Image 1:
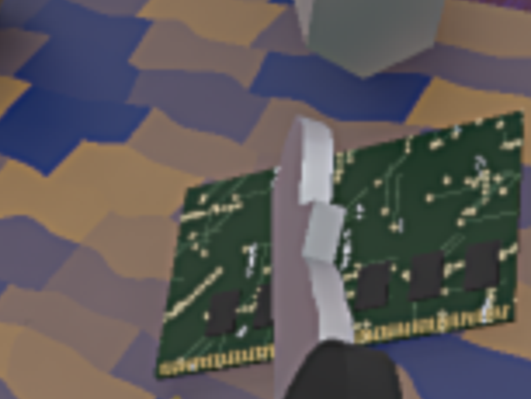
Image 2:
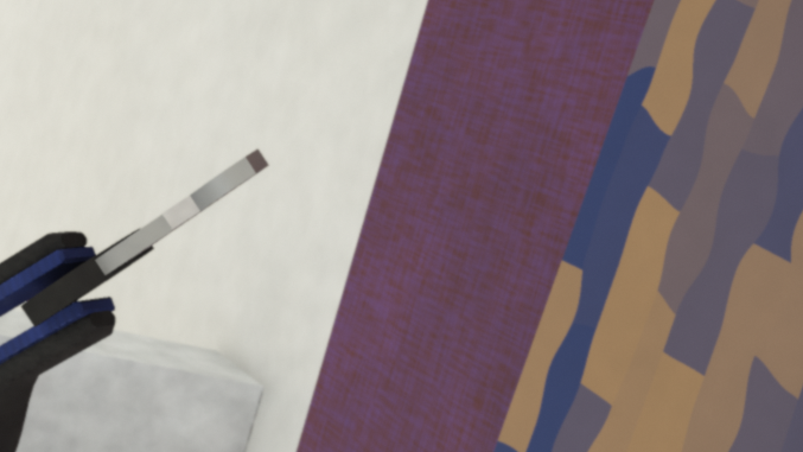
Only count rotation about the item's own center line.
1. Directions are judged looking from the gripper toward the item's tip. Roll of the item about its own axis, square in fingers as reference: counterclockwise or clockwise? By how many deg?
18 degrees clockwise
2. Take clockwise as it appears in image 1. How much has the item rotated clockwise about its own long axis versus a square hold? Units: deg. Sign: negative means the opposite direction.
18
